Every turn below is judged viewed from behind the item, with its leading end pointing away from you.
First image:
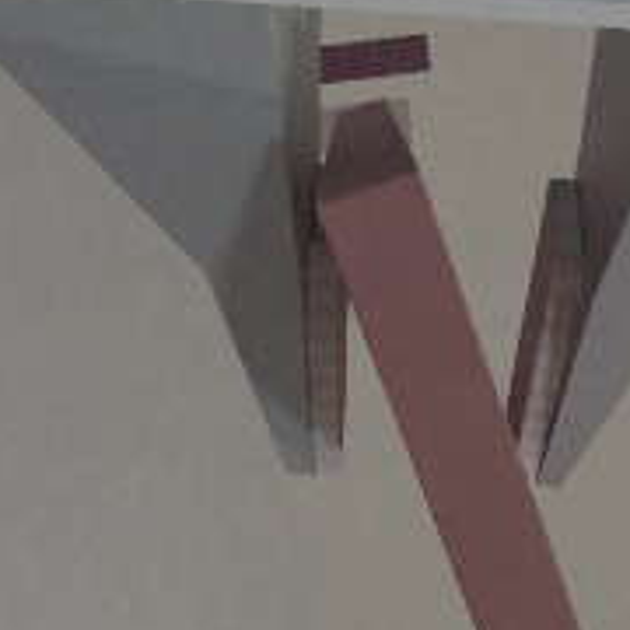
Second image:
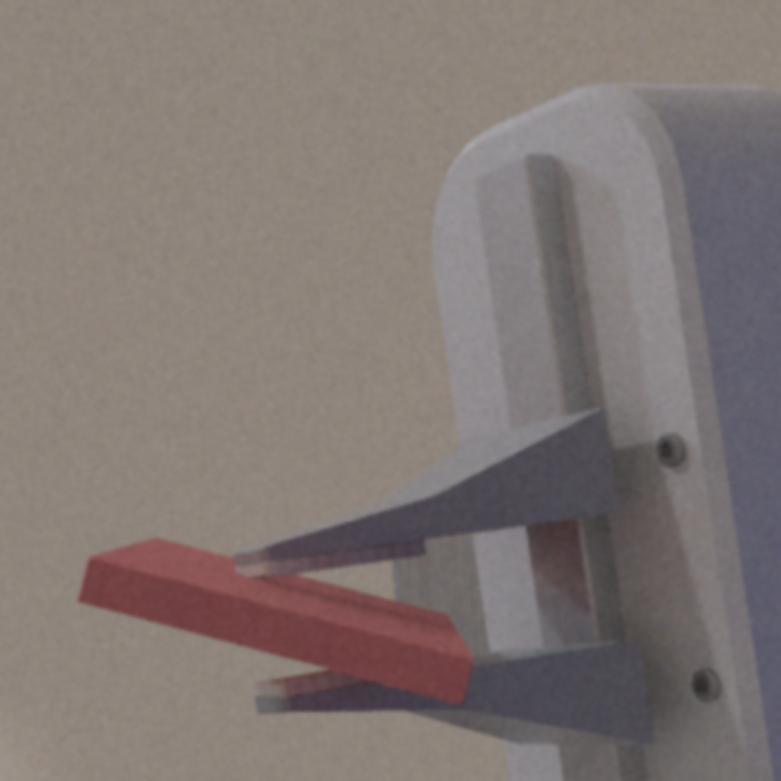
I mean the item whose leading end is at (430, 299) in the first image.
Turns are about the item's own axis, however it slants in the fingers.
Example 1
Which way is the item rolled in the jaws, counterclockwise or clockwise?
counterclockwise
